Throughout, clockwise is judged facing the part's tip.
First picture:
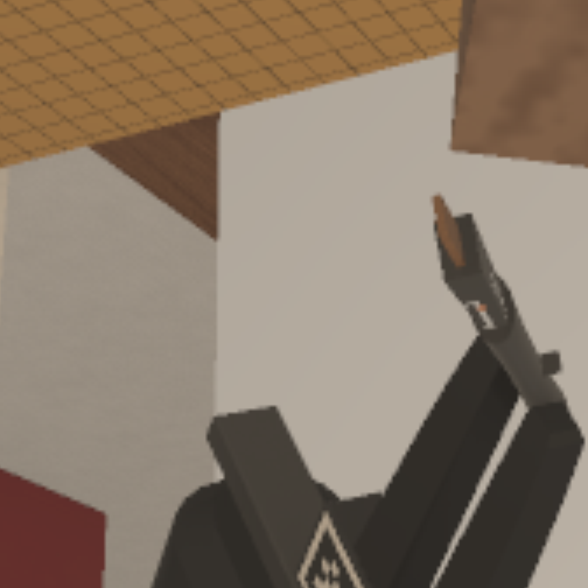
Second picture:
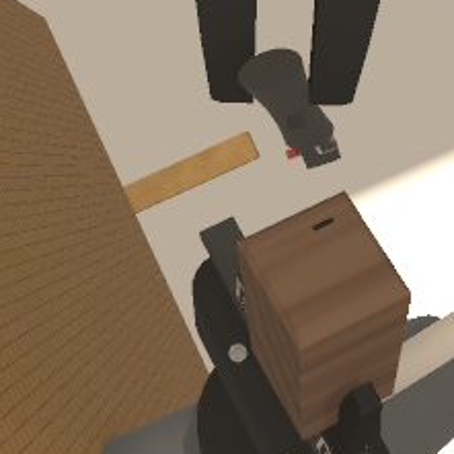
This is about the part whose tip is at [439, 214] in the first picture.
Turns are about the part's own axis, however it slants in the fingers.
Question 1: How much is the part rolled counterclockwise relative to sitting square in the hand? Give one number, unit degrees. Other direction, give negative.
-18
